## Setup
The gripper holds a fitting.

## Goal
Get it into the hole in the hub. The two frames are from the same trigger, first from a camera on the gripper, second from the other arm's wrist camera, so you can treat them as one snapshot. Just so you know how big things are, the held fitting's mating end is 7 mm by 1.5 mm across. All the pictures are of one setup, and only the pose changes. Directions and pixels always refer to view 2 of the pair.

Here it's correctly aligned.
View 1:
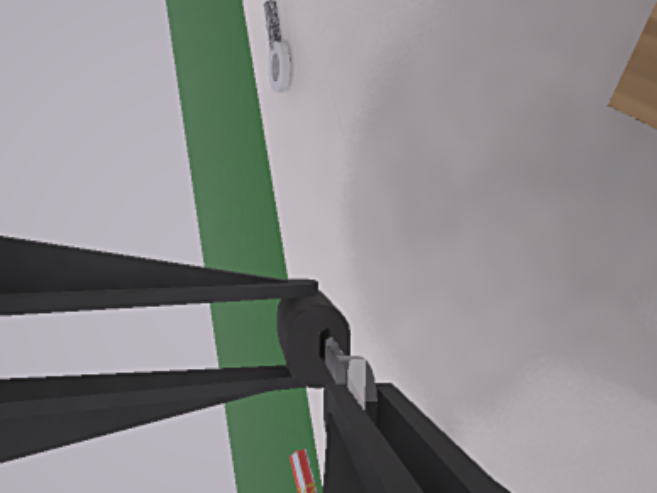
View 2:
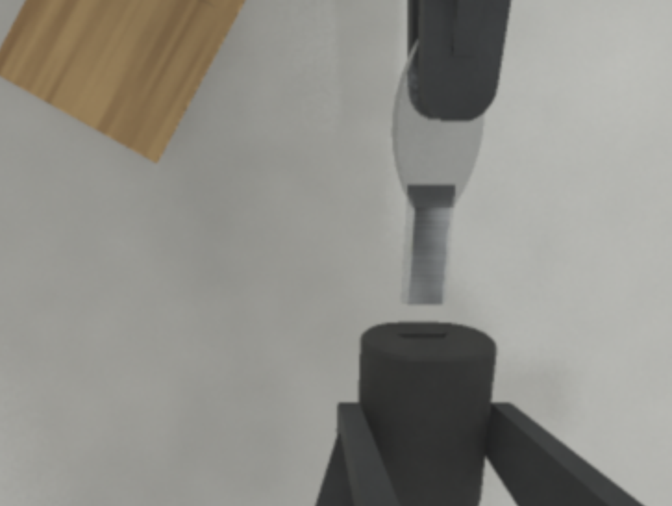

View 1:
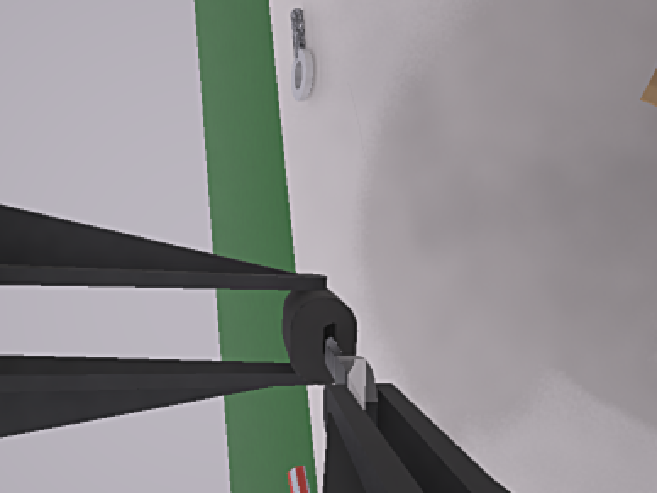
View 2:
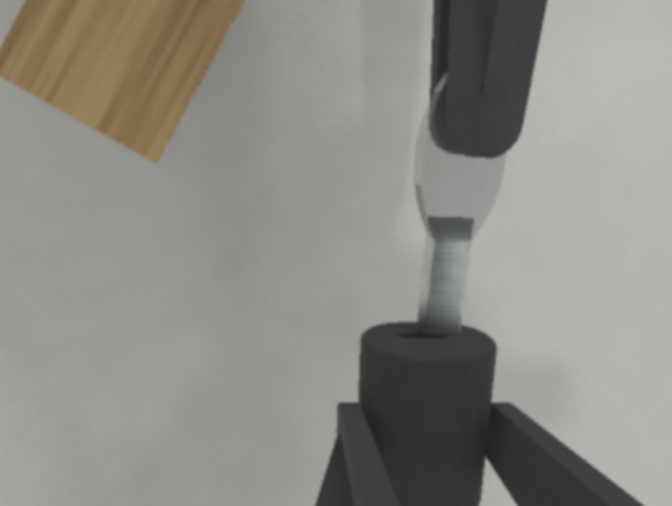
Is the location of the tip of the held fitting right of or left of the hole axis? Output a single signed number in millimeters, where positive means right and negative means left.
2.6

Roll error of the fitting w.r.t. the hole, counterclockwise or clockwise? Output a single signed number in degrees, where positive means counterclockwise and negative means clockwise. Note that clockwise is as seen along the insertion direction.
4
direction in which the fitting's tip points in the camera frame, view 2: [-0.04, 0.96, 0.26]

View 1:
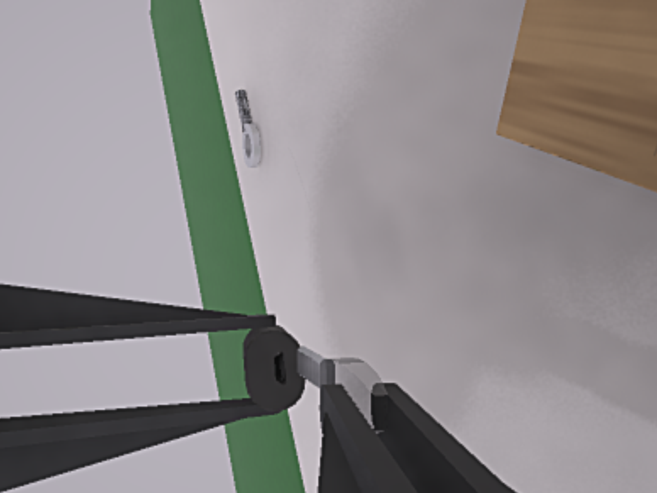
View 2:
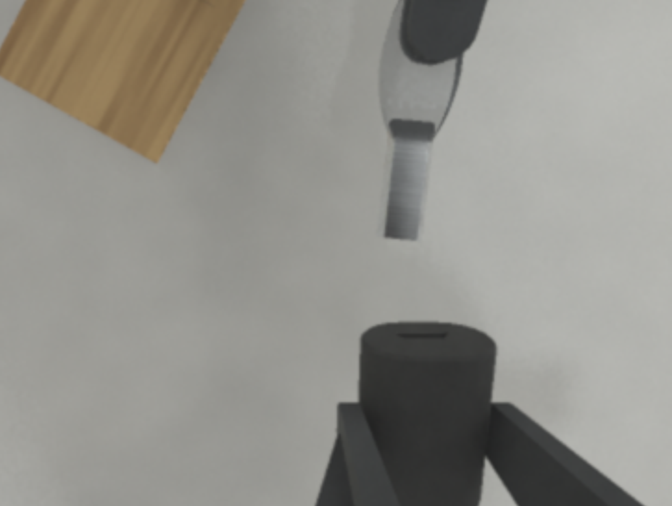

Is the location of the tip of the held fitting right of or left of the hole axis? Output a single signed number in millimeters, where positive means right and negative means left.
-4.3

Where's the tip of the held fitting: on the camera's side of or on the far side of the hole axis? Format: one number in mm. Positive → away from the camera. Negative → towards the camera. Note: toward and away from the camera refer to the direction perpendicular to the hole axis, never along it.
2.9

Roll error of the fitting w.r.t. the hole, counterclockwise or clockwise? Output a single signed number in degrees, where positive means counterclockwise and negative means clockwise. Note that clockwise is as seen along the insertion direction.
-3
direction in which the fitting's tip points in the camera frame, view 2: [-0.10, 0.99, 0.07]

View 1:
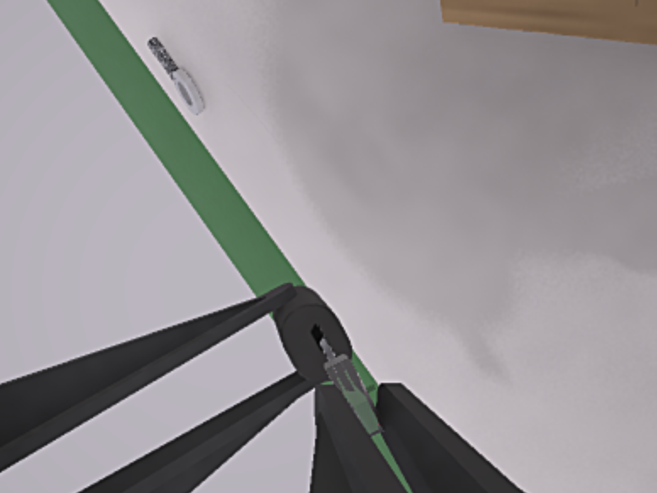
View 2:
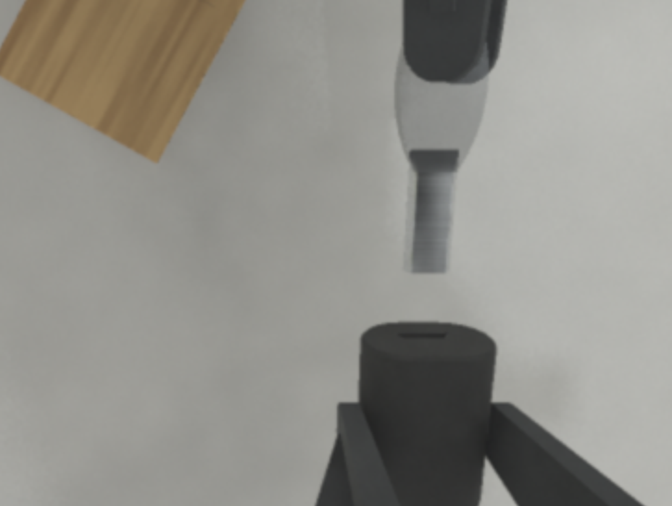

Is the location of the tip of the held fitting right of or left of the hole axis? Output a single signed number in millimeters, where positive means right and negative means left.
0.1

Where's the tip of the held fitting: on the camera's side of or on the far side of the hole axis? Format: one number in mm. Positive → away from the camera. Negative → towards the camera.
0.0

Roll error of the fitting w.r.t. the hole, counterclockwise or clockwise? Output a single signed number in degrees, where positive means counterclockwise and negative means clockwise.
0
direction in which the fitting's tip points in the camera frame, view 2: [0.00, 0.96, 0.29]

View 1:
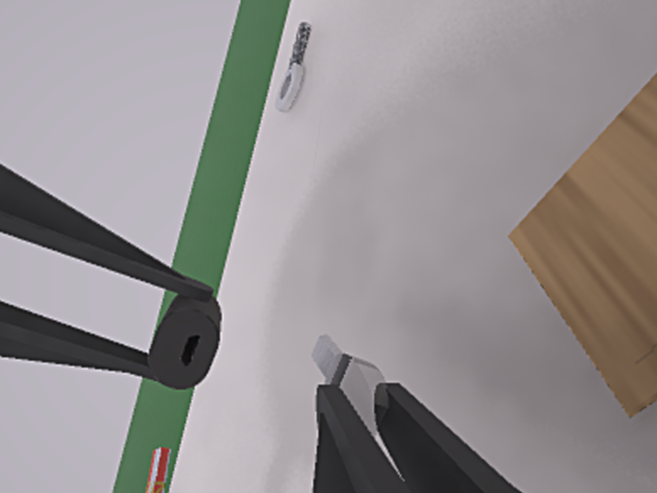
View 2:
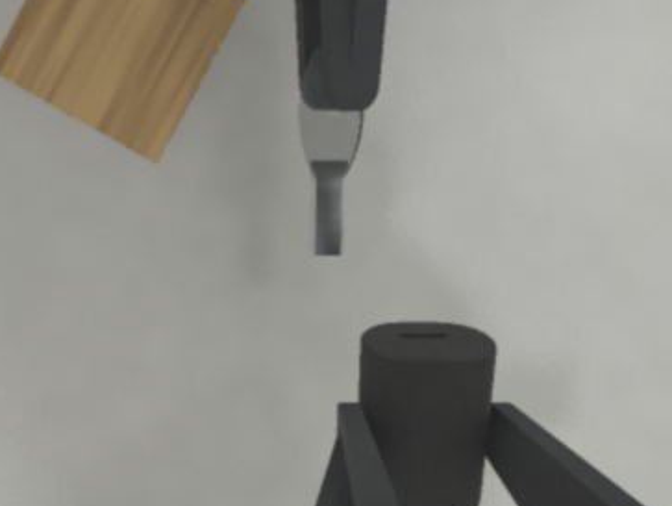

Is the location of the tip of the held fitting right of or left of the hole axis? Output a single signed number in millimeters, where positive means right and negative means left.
-16.7

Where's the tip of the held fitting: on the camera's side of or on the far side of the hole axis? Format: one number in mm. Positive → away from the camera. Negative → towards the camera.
24.3

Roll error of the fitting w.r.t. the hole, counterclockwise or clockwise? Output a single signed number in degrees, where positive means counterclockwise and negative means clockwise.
1
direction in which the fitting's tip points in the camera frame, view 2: [-0.01, 0.98, 0.20]

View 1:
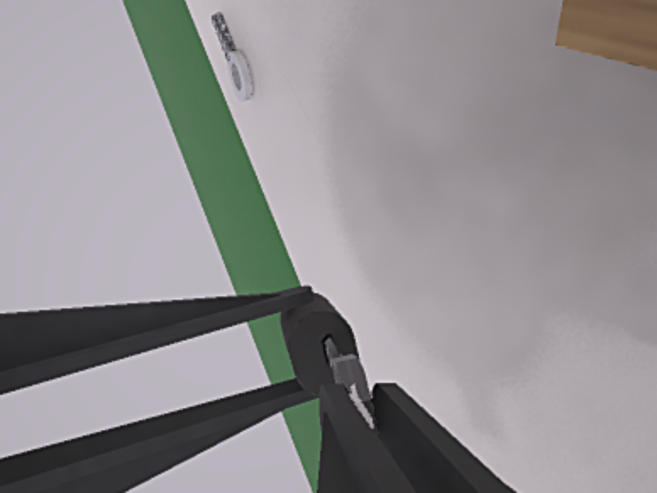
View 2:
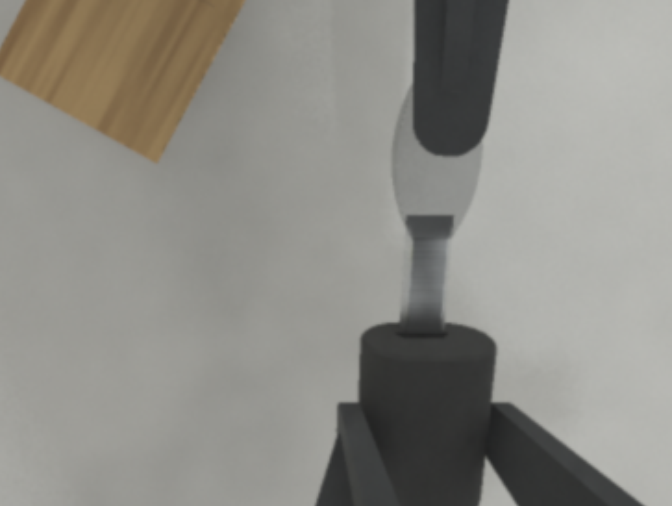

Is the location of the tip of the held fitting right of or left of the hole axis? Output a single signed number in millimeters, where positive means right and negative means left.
0.0

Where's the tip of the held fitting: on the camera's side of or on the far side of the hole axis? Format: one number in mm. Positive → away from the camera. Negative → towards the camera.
0.0

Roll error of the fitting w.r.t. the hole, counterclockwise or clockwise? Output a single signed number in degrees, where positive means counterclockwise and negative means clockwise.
0
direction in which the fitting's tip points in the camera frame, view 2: [0.00, 0.96, 0.30]
